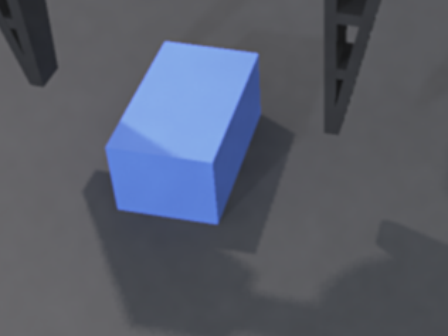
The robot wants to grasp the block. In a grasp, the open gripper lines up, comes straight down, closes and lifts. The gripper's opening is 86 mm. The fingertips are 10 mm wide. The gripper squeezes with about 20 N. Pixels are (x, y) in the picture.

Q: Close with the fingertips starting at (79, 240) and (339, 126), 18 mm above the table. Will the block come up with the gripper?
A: No.
